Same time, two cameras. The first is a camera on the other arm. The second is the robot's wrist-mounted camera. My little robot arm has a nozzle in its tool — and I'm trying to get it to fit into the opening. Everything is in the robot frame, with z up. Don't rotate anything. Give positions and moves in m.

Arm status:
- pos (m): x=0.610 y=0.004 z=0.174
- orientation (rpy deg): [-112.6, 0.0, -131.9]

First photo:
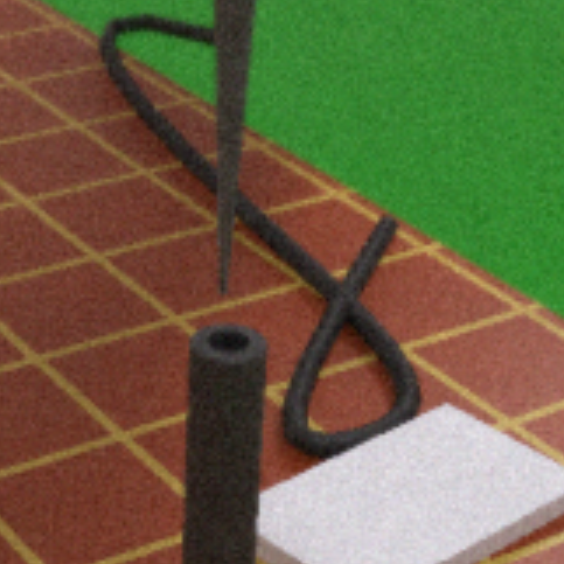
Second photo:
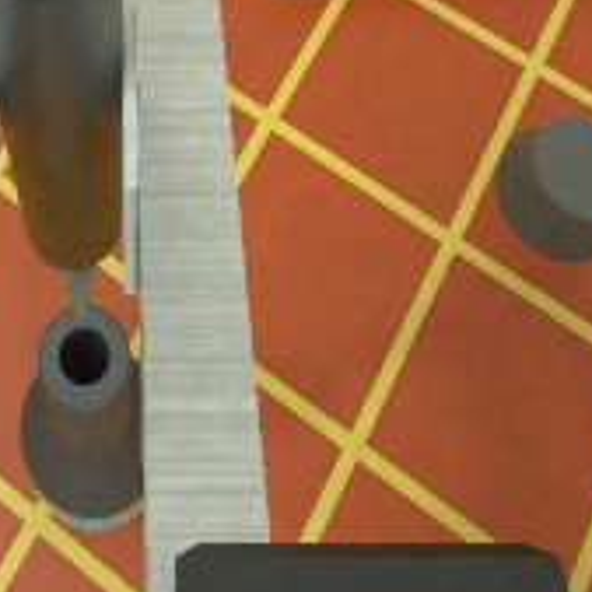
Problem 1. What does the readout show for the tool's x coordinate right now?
0.610
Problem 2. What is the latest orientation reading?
[-112.6, 0.0, -131.9]
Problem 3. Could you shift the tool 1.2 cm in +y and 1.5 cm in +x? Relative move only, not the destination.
x=0.015 y=0.012 z=0.000
